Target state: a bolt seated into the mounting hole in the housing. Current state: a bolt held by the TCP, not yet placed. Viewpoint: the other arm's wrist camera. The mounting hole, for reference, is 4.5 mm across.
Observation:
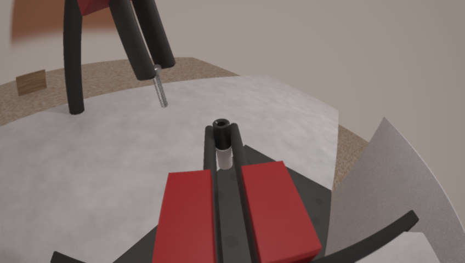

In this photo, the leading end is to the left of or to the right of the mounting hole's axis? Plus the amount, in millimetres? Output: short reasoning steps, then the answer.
Leading end at [164, 105], mounting hole at [221, 122]
Gap along the axis ≈ 8.3 mm
Pushed straight in, it lands at [168, 118]
Its miss has a component of 50.9 px left
Scale that way ≈ 1.87 px/mm
Offset = 50.9 / 1.87 = 27.2 mm
So: left, 27.2 mm
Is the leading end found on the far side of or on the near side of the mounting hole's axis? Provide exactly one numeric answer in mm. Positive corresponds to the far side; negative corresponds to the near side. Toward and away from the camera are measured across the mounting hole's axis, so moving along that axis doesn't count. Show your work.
Leading end at [164, 105], mounting hole at [221, 122]
Gap along the axis ≈ 8.3 mm
Pushed straight in, it lands at [168, 118]
Its miss has a component of 14.7 px to the far side
Scale that way ≈ 0.98 px/mm
Offset = 14.7 / 0.98 = 15.0 mm
So: 15.0
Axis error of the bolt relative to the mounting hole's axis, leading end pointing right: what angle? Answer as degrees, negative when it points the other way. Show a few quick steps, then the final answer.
Leading end at [164, 105]
10 mm back along its center line: [159, 90]
If it were straight, that would be at [160, 89]
The difference has a component of 0.8 px left
At about 1.89 px/mm, that's 0.8 / 1.89 = 0.4 mm
Its back end leans asin(0.4 / 10) = 2° that way, so its leading end points right
So: 2
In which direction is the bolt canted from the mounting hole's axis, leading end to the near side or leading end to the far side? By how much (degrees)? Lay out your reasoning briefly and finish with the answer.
If it were straight, the bolt would be seen about 65° from end-on
It's seen about 60° from end-on
Its back end leans 65 - 60 = 5° to the near side, so its leading end points to the far side
So: far side, 5 deg
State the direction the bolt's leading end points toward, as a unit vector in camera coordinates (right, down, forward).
[0.06, 0.73, 0.68]
